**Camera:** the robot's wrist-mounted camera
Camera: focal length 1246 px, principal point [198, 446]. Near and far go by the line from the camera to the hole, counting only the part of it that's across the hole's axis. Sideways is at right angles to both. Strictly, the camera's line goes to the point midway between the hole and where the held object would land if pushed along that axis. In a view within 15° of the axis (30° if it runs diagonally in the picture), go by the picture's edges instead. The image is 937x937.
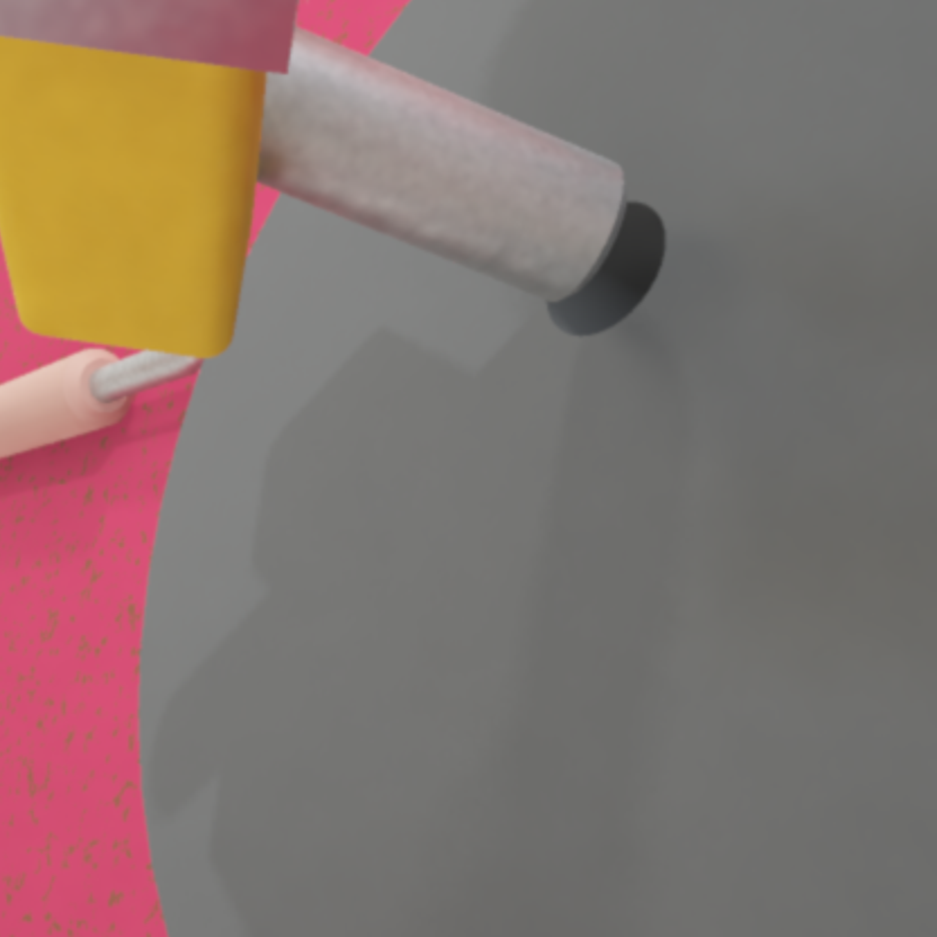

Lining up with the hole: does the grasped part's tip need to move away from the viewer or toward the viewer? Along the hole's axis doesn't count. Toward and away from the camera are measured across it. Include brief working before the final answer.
Leading end at [590, 236], hole at [603, 268]
Gap along the axis ≈ 4.5 mm
Pushed straight in, it lands at [632, 263]
Its miss has a component of 20.6 px toward the viewer
Scale that way ≈ 9.13 px/mm
Offset = 20.6 / 9.13 = 2.3 mm
=> Away

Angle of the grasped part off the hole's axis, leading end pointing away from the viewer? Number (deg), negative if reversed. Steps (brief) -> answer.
If it were straight, the grasped part would be seen about 51° from end-on
It's seen about 70° from end-on
Its tail end leans 70 - 51 = 19° away from the viewer, so its leading end points toward the viewer
=> -19

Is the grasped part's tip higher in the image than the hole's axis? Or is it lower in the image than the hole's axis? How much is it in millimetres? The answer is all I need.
Higher, 1.4 mm

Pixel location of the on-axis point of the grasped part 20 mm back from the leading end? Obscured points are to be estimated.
[329, 128]

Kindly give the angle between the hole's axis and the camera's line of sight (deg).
50°

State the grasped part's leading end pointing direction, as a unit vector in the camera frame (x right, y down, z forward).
[0.93, 0.35, 0.14]

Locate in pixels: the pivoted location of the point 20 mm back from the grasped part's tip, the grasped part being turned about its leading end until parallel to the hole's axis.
[377, 101]
